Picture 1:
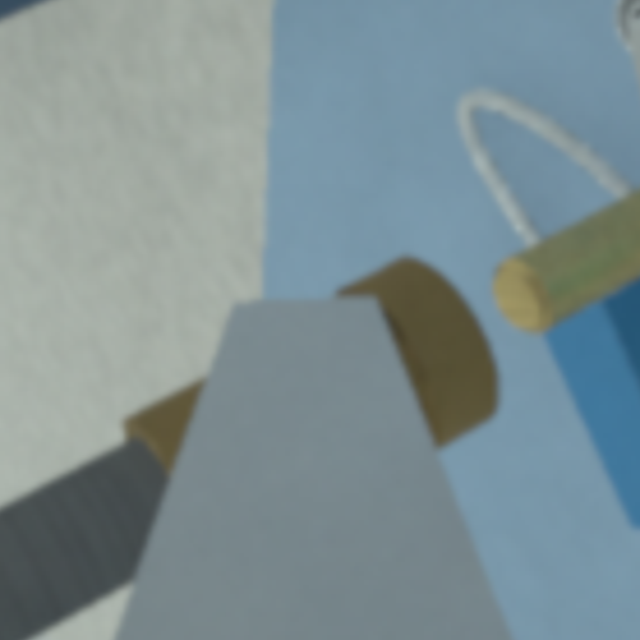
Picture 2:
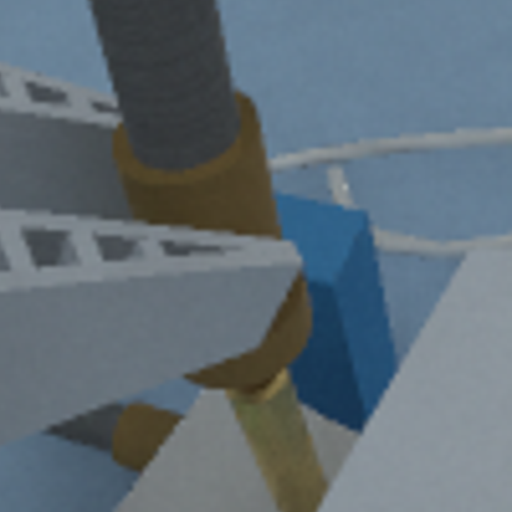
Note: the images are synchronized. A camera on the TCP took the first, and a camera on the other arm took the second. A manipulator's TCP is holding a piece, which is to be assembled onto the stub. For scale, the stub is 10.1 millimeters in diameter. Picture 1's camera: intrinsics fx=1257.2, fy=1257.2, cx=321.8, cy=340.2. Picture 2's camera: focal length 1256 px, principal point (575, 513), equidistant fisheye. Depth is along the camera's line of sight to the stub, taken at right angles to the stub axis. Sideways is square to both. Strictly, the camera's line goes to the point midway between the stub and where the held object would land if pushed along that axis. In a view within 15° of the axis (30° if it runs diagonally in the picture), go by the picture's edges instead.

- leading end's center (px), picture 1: (442, 340)
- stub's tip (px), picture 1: (515, 300)
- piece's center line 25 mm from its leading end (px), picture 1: (261, 438)
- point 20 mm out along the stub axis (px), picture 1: (389, 370)
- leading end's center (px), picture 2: (236, 328)
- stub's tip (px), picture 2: (252, 370)
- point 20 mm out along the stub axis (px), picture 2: (223, 295)
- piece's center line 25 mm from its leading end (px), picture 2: (203, 204)
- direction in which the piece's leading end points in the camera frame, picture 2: [-0.04, 0.51, 0.86]
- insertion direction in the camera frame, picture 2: [-0.02, 0.41, 0.91]
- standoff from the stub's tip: 11.9 mm
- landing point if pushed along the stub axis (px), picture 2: (253, 371)
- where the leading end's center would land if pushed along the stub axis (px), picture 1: (515, 299)
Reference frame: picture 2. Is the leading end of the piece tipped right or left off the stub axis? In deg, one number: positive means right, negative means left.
-4
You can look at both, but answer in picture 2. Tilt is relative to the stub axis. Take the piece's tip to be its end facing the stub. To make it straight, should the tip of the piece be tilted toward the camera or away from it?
The tip should be tilted 5° away from the camera.
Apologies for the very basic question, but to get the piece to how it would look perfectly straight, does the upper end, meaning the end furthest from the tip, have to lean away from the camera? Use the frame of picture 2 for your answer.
No
